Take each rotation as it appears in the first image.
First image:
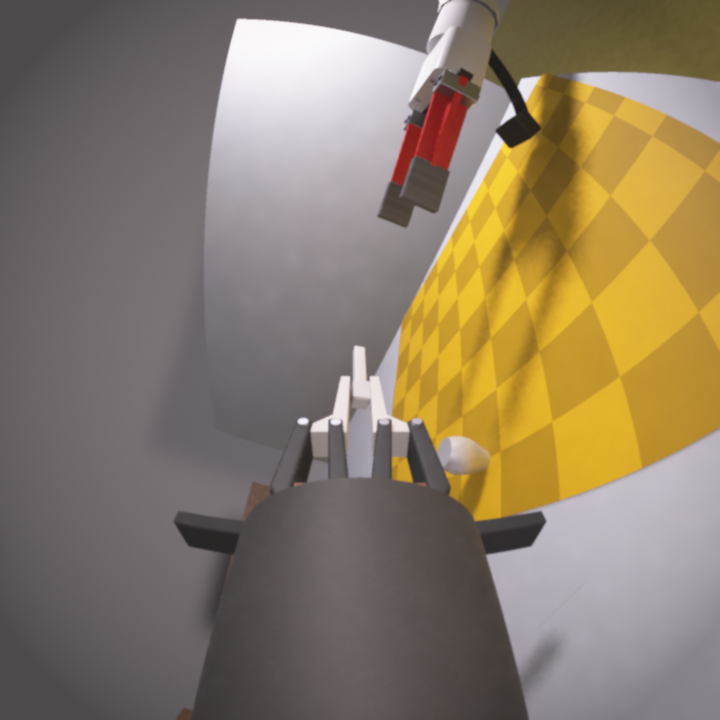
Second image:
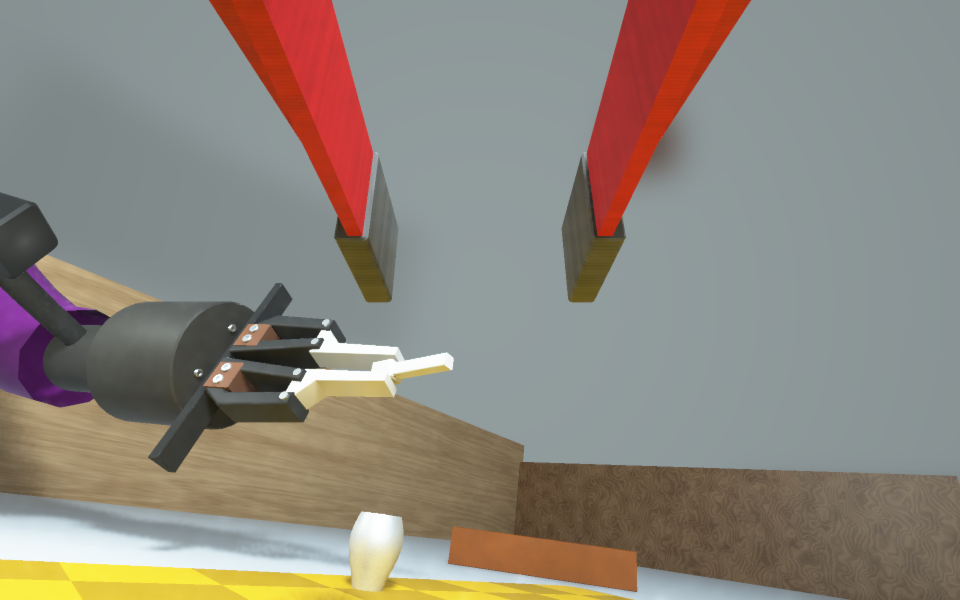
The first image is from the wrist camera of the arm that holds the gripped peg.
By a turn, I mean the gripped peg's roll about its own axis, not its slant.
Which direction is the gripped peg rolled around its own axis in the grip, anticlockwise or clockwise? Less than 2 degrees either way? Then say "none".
clockwise

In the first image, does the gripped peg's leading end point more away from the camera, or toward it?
away

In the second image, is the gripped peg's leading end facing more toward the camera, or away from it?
toward
